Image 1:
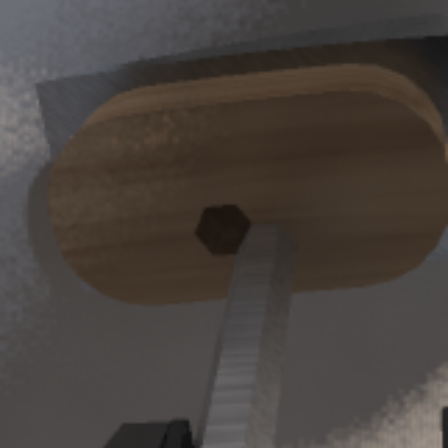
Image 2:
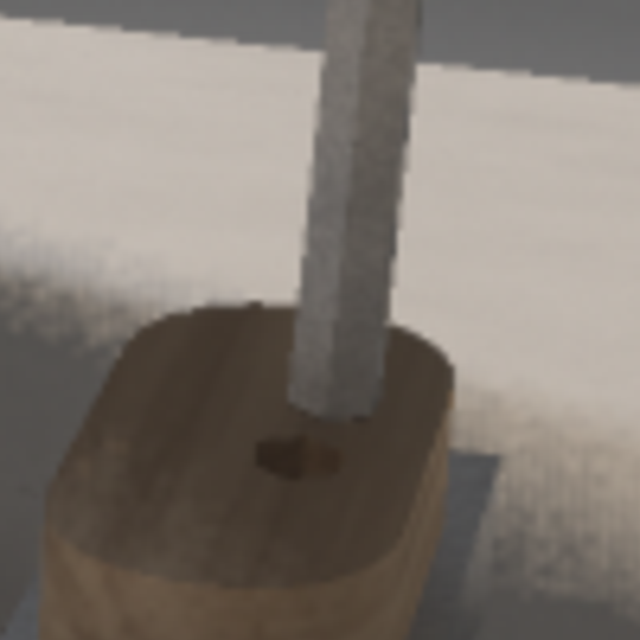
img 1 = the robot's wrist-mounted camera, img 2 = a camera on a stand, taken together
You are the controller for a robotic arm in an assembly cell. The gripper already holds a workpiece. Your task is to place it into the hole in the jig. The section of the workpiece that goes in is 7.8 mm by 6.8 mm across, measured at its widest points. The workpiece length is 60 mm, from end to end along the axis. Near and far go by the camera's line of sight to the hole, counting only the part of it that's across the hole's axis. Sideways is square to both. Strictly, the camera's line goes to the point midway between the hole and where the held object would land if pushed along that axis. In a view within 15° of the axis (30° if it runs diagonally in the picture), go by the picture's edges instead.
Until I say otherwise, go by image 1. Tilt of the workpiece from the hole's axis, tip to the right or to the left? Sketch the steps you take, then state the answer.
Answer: Tip at (268, 245)
30 mm back along its center line: (245, 371)
If it were straight, that would be at (236, 365)
The difference has a component of 10.5 px to the right
At about 9.42 px/mm, that's 10.5 / 9.42 = 1.1 mm
Its tail end leans asin(1.1 / 30) = 2° that way, so its tip points to the left
Final answer: left
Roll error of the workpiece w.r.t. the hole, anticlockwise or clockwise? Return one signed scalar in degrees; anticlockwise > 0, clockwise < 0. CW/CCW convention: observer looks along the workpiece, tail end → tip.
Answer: -2
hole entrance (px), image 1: (224, 230)
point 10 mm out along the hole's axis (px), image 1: (212, 263)
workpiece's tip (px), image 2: (333, 405)
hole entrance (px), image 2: (296, 457)
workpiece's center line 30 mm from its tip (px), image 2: (370, 52)
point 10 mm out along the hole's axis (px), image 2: (304, 342)
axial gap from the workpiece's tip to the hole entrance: 2.2 mm
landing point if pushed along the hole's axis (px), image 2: (331, 430)
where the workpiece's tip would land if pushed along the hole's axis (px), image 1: (270, 238)
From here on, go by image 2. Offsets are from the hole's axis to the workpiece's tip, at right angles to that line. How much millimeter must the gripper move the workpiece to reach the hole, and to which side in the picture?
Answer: 2.6 mm to the left
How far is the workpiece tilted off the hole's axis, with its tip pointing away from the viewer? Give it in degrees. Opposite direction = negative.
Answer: -1
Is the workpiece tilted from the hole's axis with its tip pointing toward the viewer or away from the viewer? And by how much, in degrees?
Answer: toward, 1°
